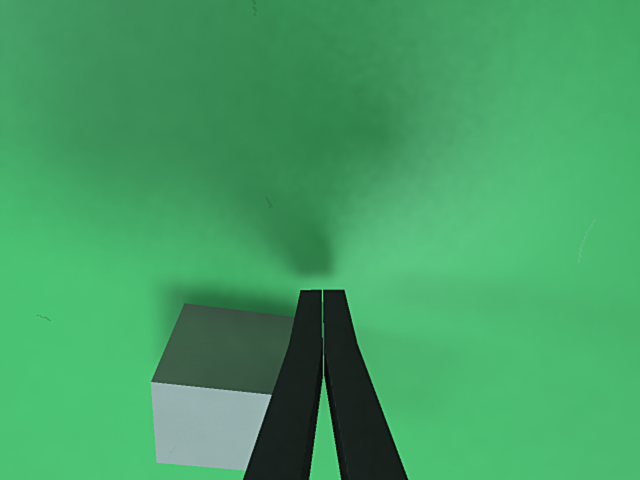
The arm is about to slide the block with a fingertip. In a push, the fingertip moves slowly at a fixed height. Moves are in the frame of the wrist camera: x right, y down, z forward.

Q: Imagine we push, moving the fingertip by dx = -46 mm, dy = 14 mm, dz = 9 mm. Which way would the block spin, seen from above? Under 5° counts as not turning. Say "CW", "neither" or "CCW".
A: CCW

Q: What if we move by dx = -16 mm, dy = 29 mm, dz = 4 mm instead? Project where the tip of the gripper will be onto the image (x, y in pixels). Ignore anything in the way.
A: (269, 401)
